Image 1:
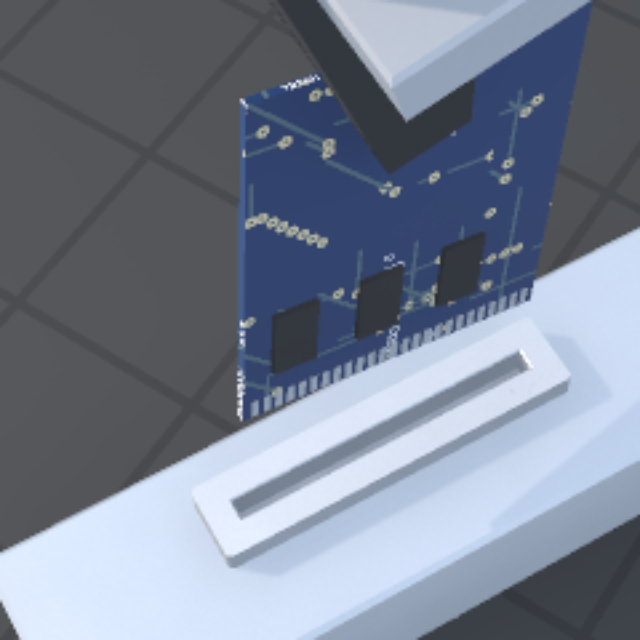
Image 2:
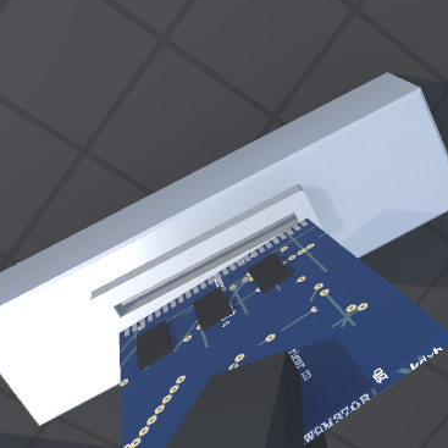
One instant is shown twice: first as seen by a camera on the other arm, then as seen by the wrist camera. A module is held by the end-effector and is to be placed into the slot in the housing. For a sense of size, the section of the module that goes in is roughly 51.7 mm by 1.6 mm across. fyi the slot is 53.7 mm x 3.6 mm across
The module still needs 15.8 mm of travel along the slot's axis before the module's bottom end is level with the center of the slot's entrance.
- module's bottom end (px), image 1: (389, 355)
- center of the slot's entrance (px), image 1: (384, 432)
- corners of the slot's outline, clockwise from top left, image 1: (231, 500), (519, 350), (531, 367), (241, 518)
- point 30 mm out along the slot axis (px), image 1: (380, 340)
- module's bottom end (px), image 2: (217, 276)
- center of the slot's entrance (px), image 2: (207, 265)
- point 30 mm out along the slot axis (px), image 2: (216, 330)
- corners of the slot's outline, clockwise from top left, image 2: (114, 307), (294, 213), (300, 224), (121, 317)
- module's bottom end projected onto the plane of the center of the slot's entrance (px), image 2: (212, 246)
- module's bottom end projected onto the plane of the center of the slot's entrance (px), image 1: (390, 403)
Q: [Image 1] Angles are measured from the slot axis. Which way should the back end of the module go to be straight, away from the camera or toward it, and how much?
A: Toward the camera, 8.6 degrees.
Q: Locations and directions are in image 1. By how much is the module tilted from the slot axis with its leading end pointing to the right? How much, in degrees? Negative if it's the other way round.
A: -5.1
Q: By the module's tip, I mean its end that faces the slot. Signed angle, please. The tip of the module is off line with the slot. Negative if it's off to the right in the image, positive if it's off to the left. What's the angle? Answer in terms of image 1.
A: 5.1°
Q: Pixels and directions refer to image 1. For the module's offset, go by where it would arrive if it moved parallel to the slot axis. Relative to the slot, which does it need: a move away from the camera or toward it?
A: toward
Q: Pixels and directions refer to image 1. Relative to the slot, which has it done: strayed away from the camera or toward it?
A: away
